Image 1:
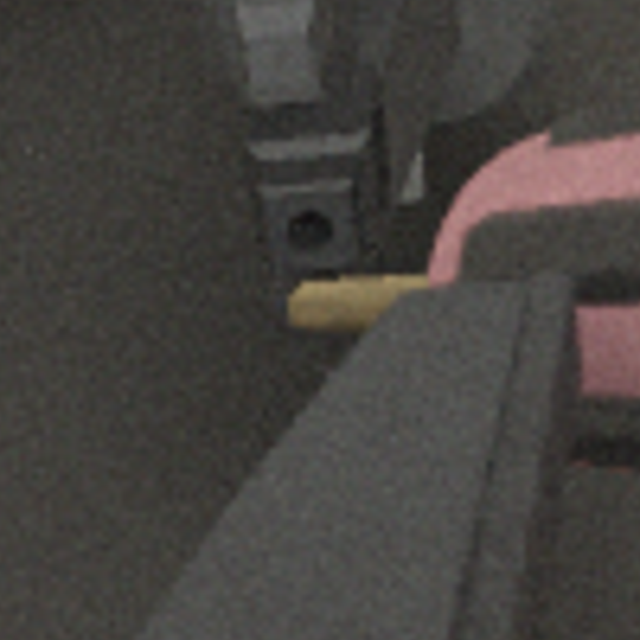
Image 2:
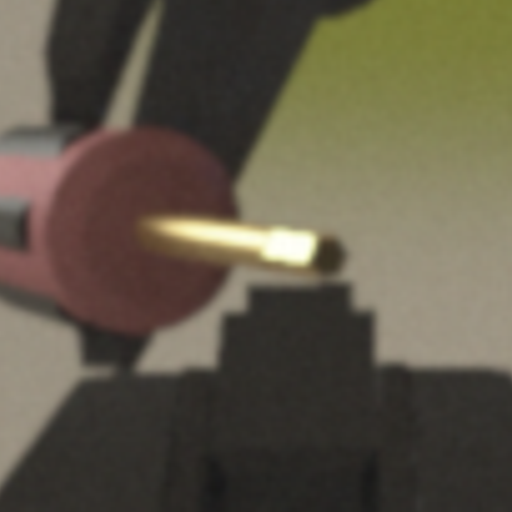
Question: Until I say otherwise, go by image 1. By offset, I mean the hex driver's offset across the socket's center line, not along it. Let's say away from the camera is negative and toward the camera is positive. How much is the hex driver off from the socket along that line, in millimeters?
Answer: -2 mm
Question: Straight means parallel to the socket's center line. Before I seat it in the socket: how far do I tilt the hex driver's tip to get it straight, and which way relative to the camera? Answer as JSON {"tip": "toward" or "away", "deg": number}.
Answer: {"tip": "toward", "deg": 29}
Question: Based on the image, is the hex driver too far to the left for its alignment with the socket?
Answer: No
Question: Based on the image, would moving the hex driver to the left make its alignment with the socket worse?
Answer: No
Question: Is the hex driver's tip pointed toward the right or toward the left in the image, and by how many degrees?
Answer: Toward the left, 19°
